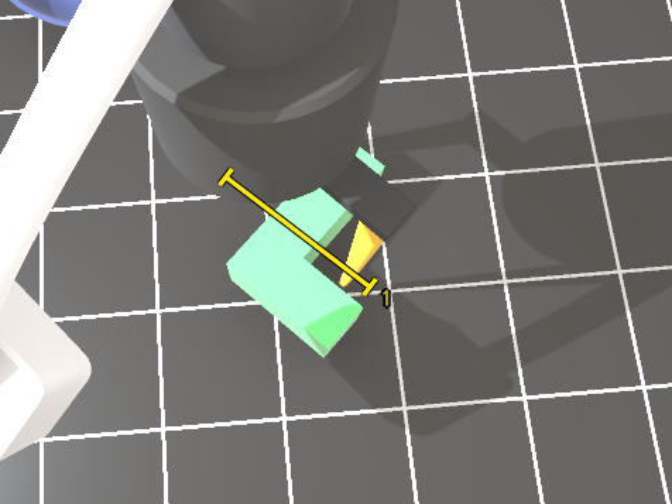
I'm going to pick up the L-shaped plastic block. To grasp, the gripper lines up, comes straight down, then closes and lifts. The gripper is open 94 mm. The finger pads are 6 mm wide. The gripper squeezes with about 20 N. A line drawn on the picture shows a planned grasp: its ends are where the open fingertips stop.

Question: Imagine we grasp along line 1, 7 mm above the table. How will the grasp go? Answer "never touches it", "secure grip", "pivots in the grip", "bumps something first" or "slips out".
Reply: secure grip
